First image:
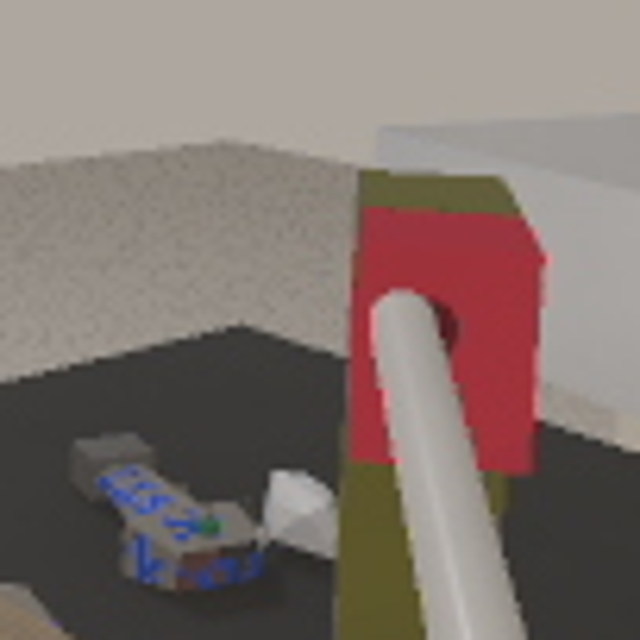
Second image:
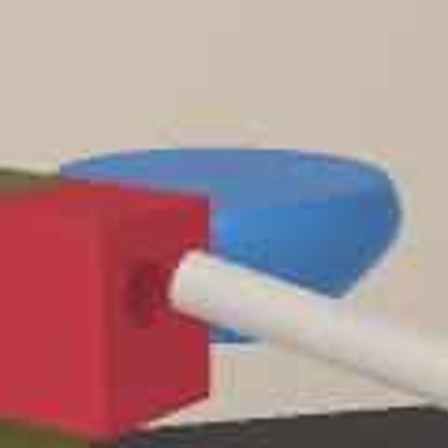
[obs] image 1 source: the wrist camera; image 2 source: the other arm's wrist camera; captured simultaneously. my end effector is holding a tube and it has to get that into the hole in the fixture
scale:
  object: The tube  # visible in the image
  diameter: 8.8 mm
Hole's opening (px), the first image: (423, 330)
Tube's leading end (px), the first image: (401, 320)
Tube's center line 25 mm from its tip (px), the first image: (424, 417)
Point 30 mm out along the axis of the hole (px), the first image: (433, 399)
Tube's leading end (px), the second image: (187, 280)
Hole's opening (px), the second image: (146, 293)
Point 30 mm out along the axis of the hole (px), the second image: (317, 323)
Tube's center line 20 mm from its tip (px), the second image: (309, 324)
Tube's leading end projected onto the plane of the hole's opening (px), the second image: (130, 270)
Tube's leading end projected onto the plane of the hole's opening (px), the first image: (399, 300)
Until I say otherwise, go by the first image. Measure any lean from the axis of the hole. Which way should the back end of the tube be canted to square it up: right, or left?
It should be canted left.
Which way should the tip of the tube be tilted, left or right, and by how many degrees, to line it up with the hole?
Right, 3 degrees
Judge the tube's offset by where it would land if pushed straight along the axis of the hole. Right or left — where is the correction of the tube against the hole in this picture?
Right
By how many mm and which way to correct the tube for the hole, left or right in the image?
2.8 mm right
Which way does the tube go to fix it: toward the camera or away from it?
Away from the camera, 4.7 mm.
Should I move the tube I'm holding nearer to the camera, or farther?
I should move it farther.
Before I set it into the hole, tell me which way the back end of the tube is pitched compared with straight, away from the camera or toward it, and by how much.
Away from the camera by 12°
